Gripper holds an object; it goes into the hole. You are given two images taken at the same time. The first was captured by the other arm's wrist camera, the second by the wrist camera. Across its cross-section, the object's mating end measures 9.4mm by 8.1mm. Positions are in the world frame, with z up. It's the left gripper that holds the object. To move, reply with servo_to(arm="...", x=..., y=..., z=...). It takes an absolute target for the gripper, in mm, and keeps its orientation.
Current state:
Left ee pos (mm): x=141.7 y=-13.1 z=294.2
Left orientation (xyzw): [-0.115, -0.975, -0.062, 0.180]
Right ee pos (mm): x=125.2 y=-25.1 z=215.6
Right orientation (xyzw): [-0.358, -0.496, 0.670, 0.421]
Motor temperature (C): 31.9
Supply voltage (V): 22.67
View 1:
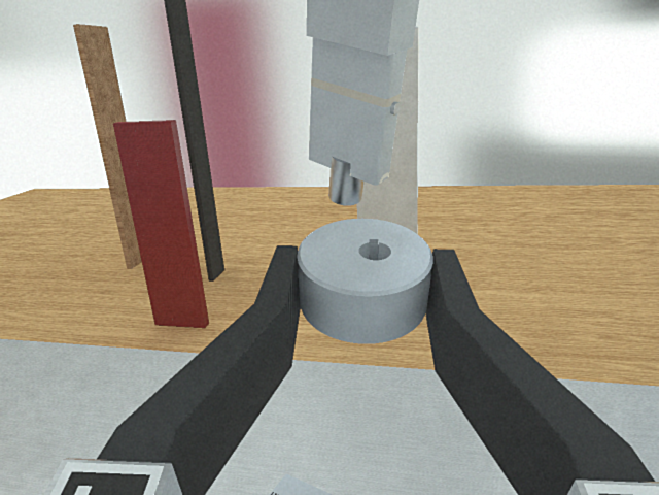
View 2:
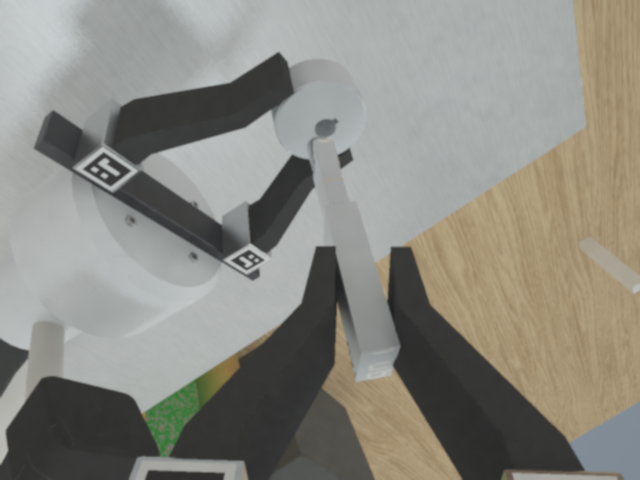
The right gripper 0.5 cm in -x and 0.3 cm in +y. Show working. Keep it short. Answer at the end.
Now at x=125.2 y=-25.1 z=215.6
Move by x=-5.0 y=3.0 z=0.0
x: 125.2 - 5.0 = 120.2
y: -25.1 + 3.0 = -22.1
z: 215.6 + 0.0 = 215.6
=> servo_to(arm="right", x=120.2, y=-22.1, z=215.6)
